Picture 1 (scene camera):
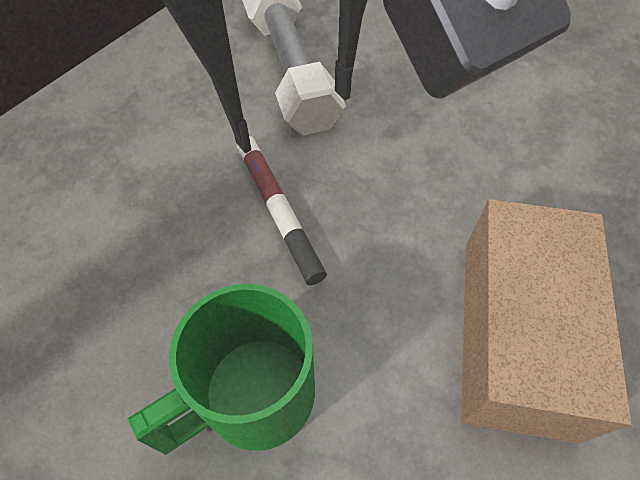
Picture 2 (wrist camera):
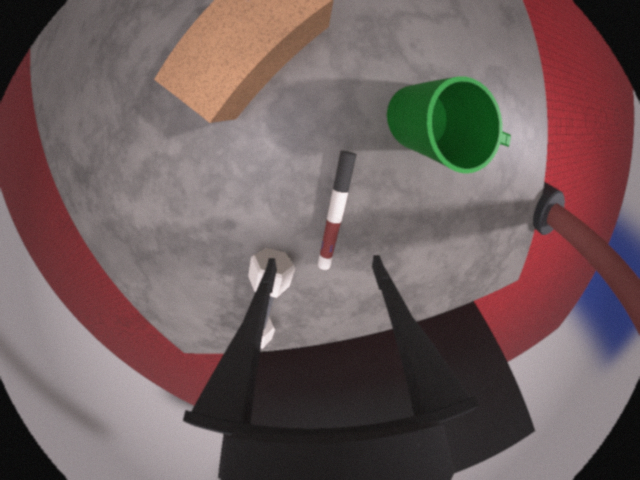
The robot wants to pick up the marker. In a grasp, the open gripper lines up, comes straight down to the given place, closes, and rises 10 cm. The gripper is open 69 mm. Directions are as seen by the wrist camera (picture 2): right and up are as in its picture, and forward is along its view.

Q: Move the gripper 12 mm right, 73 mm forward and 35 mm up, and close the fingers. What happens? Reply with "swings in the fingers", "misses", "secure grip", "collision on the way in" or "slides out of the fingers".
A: misses

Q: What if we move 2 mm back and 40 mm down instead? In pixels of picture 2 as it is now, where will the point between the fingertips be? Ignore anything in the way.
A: [324, 317]

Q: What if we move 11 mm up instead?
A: [324, 246]

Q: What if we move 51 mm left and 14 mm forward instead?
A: [259, 260]

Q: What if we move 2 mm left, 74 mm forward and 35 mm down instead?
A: [320, 287]

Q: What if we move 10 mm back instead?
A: [324, 264]

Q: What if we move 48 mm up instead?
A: [324, 194]

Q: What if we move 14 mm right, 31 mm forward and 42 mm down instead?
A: [339, 306]
